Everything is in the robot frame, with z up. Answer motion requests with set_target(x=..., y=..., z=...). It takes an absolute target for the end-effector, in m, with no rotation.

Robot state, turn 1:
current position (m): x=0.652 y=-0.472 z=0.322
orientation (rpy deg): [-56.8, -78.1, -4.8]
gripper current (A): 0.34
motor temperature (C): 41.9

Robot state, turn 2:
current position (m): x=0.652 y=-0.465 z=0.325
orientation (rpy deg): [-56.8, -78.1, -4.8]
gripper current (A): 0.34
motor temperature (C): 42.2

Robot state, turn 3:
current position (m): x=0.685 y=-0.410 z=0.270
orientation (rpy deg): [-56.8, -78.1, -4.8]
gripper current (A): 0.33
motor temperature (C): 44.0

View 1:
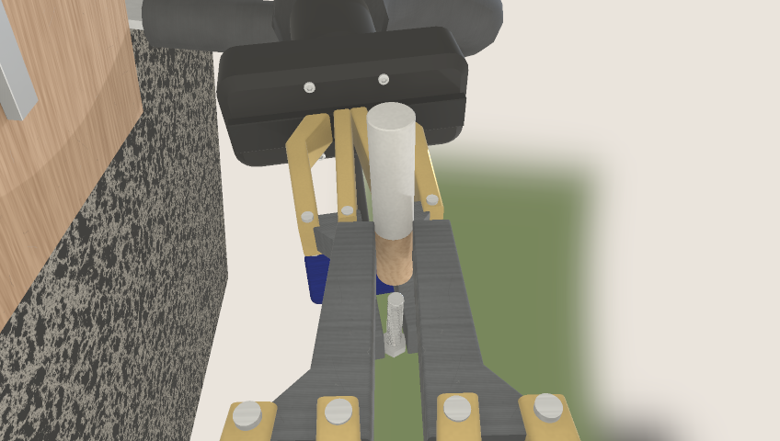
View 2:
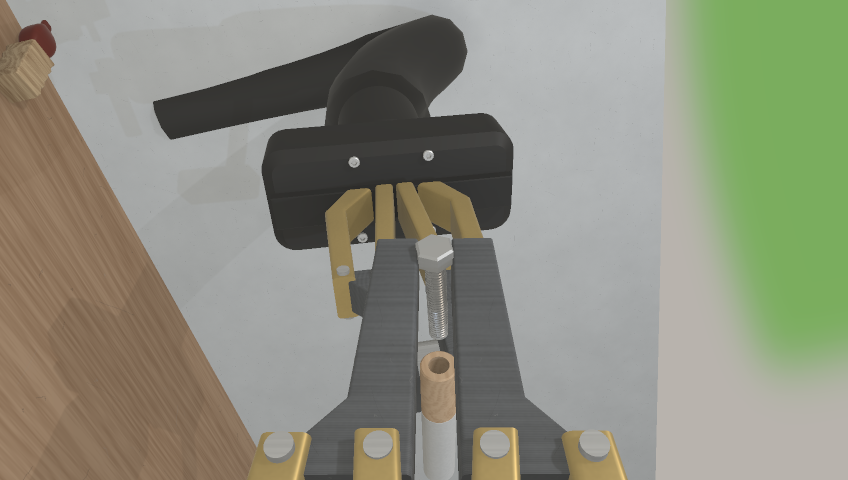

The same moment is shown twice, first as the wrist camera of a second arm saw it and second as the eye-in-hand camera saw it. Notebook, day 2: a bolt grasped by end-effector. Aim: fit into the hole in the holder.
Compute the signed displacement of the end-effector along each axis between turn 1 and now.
x=0.033 y=0.062 z=-0.052
